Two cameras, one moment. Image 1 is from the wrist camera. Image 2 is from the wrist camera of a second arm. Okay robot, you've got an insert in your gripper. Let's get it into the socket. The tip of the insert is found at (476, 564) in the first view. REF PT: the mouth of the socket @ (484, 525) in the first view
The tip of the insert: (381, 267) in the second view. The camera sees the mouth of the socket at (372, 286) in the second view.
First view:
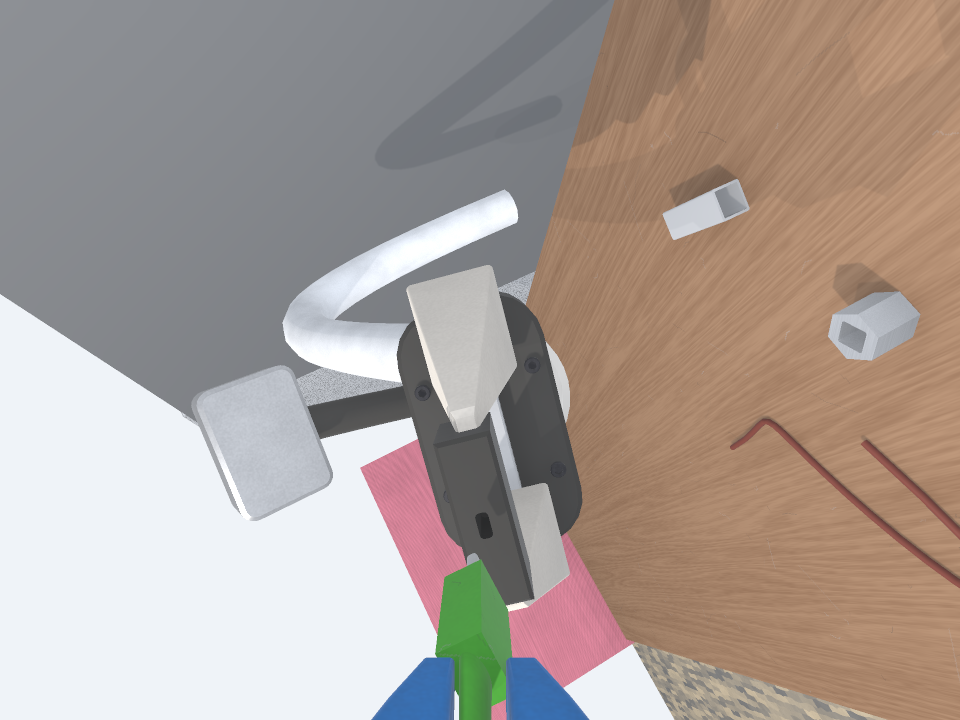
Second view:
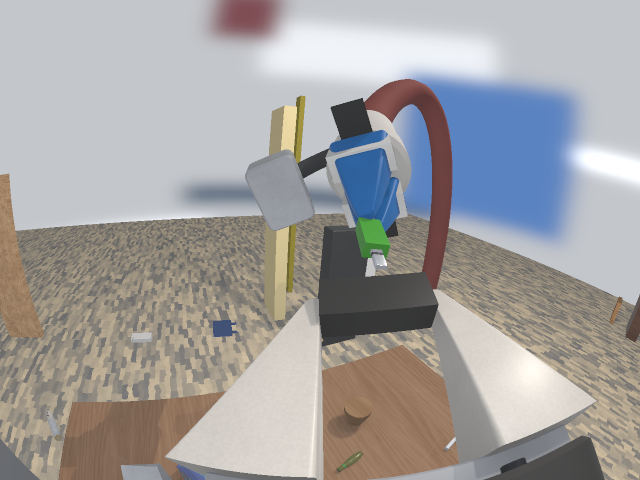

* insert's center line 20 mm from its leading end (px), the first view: (476, 626)
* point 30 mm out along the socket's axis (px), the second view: (362, 238)
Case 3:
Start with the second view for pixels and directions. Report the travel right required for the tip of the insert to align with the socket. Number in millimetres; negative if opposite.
-4
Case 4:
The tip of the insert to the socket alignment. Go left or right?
left
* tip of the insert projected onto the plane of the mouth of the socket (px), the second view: (384, 280)
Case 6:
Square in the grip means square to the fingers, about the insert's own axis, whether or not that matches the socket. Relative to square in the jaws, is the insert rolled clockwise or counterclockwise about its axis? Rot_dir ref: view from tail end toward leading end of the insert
counterclockwise
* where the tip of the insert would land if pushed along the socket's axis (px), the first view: (477, 547)
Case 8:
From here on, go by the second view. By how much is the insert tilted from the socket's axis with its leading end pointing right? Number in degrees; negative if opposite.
1.5
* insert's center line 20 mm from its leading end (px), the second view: (371, 238)
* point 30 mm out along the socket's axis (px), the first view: (481, 614)
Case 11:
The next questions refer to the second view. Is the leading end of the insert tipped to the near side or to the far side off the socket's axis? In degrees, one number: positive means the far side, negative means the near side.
-1.3
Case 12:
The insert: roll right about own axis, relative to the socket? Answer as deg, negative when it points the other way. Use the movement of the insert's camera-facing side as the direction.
12.5
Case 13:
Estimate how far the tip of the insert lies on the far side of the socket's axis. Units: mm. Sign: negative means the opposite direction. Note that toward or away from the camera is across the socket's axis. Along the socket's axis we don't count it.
-1
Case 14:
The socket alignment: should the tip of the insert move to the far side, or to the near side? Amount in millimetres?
far side, 1 mm
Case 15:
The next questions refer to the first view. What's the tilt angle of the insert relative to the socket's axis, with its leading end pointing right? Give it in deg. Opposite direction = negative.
-1.2
